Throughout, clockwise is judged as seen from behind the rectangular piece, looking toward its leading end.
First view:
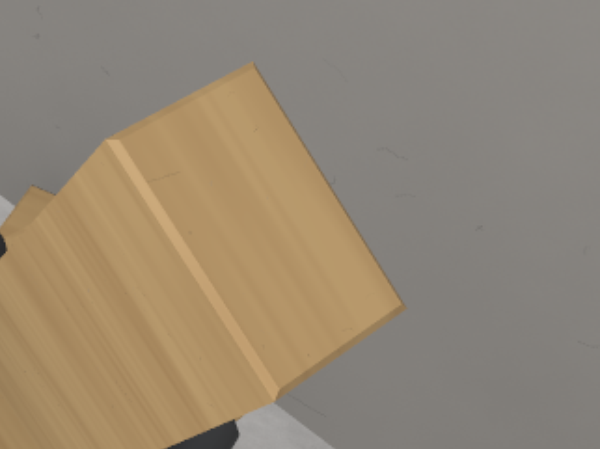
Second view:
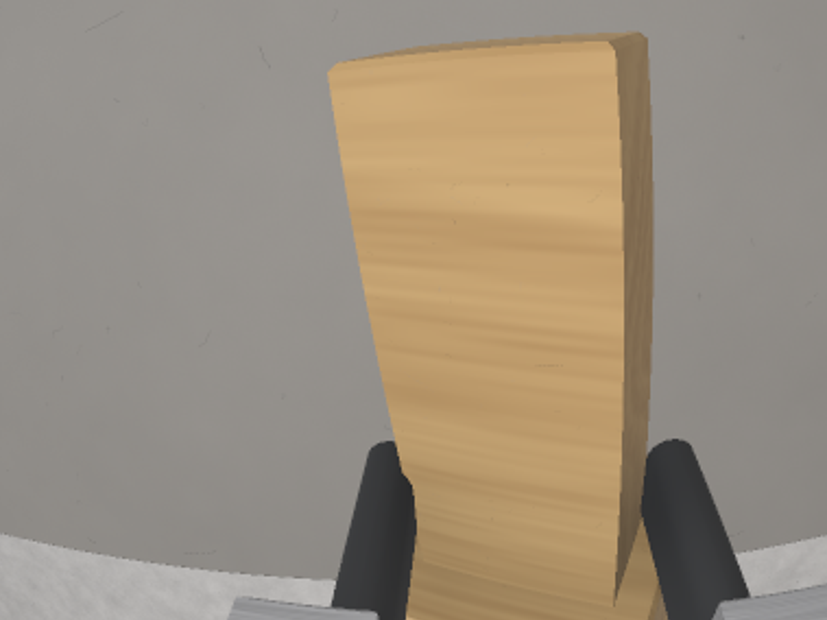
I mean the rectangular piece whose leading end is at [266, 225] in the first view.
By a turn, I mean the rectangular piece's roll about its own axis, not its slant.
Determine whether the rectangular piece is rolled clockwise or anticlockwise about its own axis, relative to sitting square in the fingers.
anticlockwise
